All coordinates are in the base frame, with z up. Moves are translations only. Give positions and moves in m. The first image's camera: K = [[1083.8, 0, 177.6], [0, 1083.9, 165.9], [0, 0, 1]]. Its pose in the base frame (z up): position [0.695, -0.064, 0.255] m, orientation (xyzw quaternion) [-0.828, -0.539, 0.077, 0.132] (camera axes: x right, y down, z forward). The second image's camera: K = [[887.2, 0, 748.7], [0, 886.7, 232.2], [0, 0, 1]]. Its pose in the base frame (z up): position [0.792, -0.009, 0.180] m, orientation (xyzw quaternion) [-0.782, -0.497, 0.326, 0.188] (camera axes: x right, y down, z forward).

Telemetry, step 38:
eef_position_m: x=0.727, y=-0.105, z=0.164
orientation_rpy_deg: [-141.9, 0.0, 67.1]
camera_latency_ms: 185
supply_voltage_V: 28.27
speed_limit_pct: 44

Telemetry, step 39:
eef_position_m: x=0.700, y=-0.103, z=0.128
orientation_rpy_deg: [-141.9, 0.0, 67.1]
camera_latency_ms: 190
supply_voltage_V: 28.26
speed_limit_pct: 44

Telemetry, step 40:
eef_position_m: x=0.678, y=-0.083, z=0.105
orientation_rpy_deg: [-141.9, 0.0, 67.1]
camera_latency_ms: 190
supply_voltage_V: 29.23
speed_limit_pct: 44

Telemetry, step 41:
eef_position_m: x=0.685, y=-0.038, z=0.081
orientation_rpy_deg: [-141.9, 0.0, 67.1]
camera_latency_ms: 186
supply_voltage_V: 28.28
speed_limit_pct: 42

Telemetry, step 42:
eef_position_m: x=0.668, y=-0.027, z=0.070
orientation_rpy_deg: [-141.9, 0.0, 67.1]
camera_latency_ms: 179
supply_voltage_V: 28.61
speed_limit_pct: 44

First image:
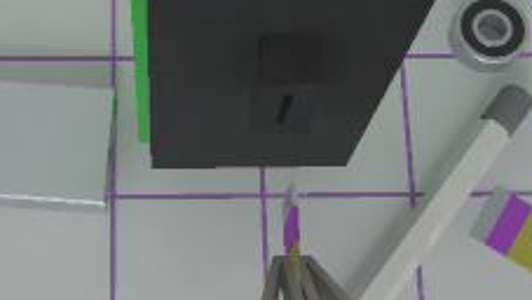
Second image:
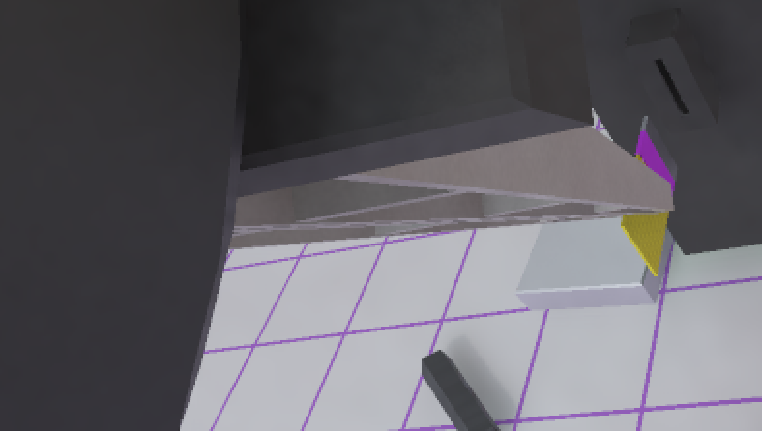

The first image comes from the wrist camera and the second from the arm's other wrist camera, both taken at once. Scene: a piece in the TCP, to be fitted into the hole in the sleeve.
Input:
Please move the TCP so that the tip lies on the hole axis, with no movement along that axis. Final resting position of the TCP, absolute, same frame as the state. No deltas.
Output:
x=0.668, y=-0.027, z=0.070
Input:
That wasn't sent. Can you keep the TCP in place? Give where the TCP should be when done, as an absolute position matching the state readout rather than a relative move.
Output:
x=0.668, y=-0.027, z=0.070
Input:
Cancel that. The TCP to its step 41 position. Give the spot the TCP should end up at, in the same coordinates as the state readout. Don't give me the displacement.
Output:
x=0.685, y=-0.038, z=0.081
